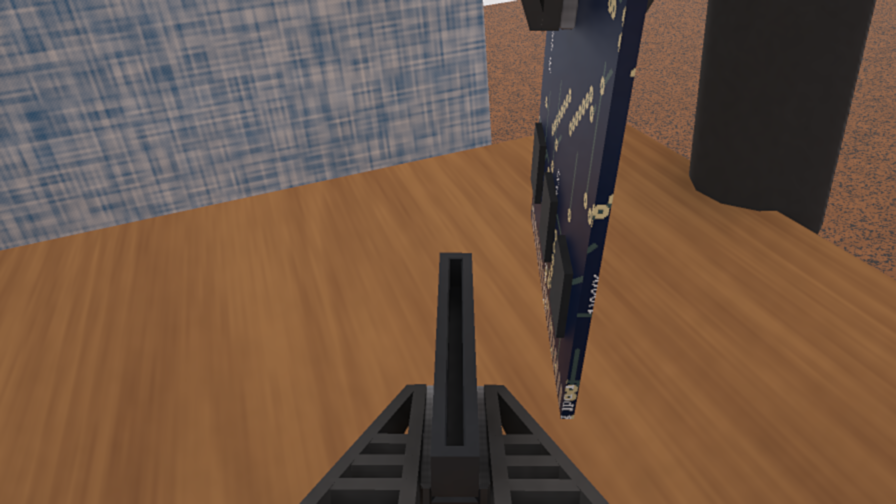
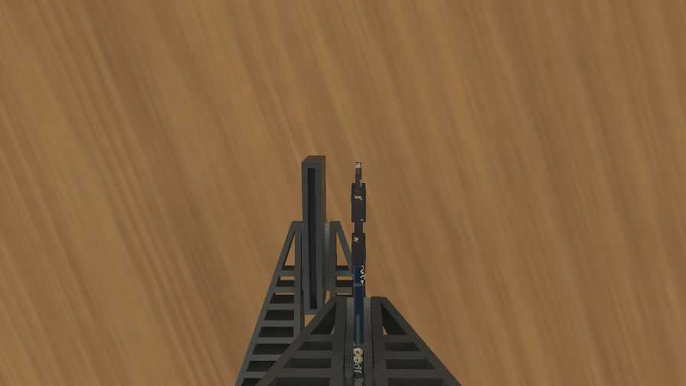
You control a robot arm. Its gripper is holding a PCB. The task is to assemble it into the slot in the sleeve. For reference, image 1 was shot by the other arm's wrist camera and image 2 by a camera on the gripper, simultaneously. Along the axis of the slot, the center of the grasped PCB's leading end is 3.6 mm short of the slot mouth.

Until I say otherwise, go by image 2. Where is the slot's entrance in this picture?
(312, 240)

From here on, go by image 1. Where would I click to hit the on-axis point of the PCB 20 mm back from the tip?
(561, 189)

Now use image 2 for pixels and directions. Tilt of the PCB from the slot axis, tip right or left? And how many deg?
0 degrees

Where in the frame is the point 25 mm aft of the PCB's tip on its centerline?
(358, 271)

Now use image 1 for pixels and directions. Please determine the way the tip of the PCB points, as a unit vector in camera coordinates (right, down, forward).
[0.01, 0.78, 0.62]

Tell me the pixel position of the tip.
(548, 301)

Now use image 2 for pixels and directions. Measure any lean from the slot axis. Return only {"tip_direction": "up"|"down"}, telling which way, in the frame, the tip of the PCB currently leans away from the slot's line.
{"tip_direction": "up"}

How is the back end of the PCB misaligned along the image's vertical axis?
Tilted down

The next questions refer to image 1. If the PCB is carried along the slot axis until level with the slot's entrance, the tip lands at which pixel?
(546, 320)

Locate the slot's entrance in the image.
(455, 333)

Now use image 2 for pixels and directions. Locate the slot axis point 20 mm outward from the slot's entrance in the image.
(305, 259)

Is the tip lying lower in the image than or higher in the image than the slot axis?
higher

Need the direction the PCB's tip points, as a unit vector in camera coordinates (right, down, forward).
[0.03, -0.30, 0.95]

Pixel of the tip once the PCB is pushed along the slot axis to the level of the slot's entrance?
(358, 229)

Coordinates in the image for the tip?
(358, 232)

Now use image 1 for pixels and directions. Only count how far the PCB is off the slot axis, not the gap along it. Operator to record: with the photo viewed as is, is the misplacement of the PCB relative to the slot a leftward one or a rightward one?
Rightward
